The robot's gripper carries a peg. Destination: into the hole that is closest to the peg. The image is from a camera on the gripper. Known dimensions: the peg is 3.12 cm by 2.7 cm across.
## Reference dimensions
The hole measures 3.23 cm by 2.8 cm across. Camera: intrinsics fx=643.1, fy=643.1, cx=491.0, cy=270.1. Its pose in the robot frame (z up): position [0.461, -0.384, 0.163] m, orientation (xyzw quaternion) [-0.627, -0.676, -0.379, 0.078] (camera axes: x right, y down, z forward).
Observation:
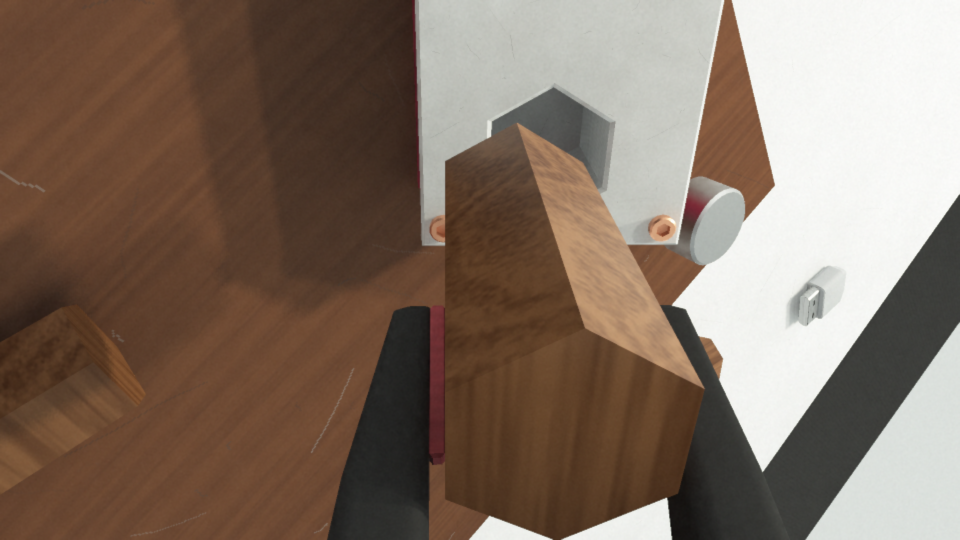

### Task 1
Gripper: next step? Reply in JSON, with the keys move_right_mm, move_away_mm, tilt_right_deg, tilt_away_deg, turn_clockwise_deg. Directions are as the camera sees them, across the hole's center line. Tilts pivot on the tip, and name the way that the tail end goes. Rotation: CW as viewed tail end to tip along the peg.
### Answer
{"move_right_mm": 10.4, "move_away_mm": 4.5, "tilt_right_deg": 0, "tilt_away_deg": 0, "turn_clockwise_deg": 0}
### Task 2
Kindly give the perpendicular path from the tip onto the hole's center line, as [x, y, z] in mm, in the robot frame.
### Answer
[-1.5, 9.5, 6.0]
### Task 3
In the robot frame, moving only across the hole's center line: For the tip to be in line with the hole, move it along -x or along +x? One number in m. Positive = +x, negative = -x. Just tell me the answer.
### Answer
-0.001
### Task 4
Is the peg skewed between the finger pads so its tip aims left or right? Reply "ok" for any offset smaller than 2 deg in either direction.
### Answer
ok
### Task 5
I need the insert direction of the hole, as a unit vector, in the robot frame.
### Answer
[-0.11, 0.52, -0.85]
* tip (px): (512, 199)
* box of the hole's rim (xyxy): [490, 92, 610, 214]
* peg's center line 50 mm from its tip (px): (546, 348)
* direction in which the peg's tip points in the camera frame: [-0.06, -0.49, 0.87]
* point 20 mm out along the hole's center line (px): (562, 188)
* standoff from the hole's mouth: 0.027 m
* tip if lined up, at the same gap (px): (568, 201)
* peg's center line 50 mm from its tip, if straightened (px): (546, 348)
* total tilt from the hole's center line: 0.0 deg
